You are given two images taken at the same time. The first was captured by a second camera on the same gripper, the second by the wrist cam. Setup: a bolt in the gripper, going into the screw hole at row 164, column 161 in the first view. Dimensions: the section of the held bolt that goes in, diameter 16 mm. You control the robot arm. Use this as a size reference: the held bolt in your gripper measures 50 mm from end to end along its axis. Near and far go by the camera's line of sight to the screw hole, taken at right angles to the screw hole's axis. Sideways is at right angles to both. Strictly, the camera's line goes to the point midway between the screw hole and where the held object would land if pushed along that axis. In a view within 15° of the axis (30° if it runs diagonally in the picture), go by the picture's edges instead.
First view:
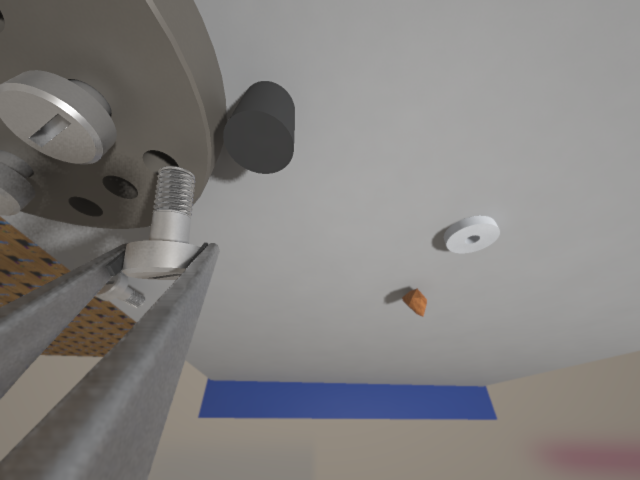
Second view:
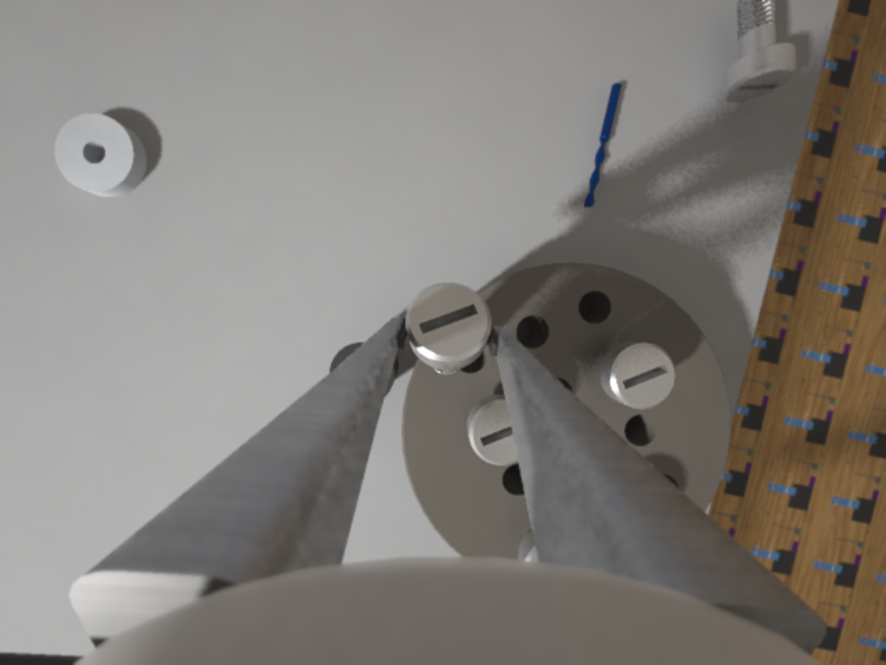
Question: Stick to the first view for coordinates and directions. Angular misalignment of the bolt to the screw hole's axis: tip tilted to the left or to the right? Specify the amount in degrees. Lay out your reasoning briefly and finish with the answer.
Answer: Tip at x=177, y=174
50 mm back along its center line: x=165, y=276
If it were straight, that would be at x=129, y=259
The difference has a component of 43.5 px to the right
At about 2.87 px/mm, that's 43.5 / 2.87 = 15.2 mm
Its back end leans asin(15.2 / 50) = 18° that way, so its tip points to the left
Answer: left, 18°
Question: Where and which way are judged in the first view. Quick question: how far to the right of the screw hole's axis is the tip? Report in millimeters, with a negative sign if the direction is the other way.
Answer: 7.8
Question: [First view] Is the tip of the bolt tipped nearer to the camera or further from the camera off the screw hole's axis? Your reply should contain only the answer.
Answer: nearer
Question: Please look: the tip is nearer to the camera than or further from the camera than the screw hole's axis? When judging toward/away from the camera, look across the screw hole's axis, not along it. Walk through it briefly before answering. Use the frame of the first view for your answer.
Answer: Tip at x=177, y=174, screw hole at x=161, y=164
Gap along the axis ≈ 9.3 mm
Pushed straight in, it lands at x=184, y=162
Its miss has a component of 12.9 px nearer to the camera
Scale that way ≈ 1.37 px/mm
Offset = 12.9 / 1.37 = 9.4 mm
Answer: nearer
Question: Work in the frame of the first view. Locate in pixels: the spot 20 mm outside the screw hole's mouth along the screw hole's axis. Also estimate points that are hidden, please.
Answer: x=144, y=190
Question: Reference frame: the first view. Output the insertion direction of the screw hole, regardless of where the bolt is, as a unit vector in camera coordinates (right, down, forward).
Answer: [0.00, -0.79, 0.61]
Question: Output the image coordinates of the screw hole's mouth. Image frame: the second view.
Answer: x=470, y=356
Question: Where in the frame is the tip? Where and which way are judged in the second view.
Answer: x=446, y=359
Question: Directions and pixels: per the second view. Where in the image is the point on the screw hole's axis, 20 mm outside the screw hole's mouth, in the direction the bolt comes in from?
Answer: x=474, y=361
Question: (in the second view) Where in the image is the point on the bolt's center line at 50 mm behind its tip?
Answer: x=448, y=318
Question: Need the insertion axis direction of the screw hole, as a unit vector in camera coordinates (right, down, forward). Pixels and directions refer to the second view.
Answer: [-0.03, -0.04, 1.00]
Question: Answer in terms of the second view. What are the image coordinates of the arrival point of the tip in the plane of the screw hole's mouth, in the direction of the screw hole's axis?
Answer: x=446, y=357
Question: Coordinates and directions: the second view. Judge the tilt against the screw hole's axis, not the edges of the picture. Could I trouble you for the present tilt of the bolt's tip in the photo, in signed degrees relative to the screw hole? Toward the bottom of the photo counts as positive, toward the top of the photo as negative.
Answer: +23°
